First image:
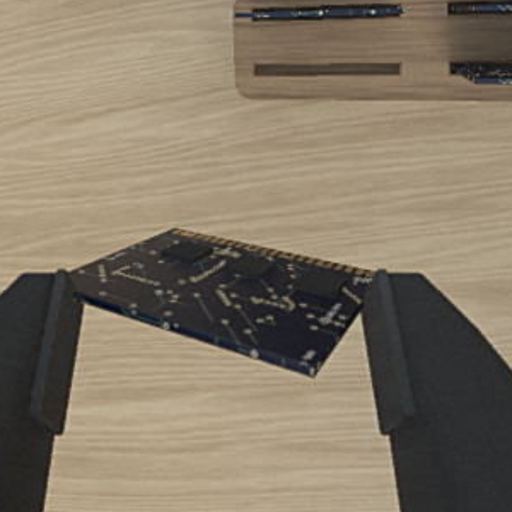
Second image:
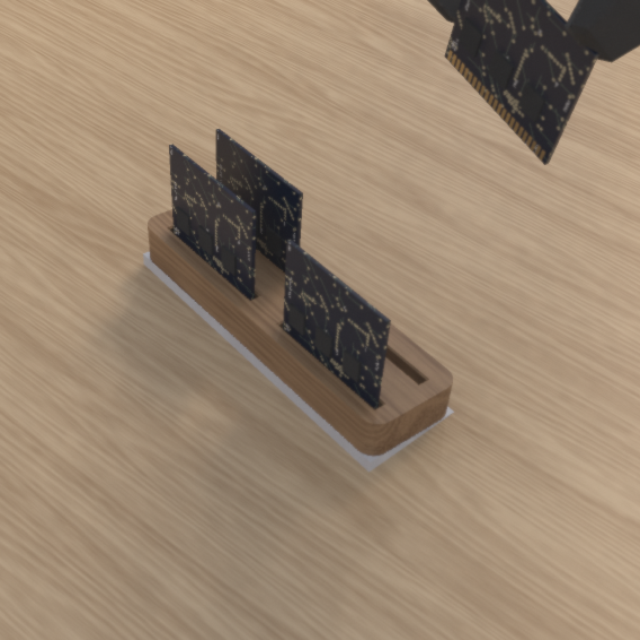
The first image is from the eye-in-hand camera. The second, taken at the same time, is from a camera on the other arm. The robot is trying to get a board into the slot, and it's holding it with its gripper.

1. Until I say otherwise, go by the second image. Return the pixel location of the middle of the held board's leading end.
[495, 109]
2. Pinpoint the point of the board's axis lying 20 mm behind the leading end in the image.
[514, 57]
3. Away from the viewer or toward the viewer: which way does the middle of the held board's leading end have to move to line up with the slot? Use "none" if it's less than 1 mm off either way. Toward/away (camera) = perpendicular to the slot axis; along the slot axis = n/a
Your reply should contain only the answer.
Toward
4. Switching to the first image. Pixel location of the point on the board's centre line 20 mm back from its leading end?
[225, 280]
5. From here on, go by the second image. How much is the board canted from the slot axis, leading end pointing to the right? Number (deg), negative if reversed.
-6
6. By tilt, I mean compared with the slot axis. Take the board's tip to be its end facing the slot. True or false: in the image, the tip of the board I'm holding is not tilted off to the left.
False
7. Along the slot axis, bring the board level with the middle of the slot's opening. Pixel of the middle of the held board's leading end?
[452, 319]
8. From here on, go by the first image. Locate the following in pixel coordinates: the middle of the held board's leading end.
[268, 251]
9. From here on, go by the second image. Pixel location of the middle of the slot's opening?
[373, 339]
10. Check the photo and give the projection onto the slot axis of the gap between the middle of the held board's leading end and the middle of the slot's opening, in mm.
81.9
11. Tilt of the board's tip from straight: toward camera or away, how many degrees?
Away, 15°
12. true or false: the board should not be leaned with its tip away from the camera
true
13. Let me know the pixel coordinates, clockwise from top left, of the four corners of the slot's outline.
[322, 303], [330, 299], [427, 379], [419, 383]
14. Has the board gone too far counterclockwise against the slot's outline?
No
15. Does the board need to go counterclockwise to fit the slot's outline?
Yes
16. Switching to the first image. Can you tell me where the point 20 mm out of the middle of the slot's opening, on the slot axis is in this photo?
[321, 75]
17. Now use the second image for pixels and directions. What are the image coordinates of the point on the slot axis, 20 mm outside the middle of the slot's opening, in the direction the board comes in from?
[379, 294]
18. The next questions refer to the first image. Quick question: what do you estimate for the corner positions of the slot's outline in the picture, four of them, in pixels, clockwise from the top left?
[253, 64], [399, 63], [399, 74], [253, 74]
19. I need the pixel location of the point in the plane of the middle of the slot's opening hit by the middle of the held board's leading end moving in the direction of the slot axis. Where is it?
[303, 155]
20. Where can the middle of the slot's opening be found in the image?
[324, 69]
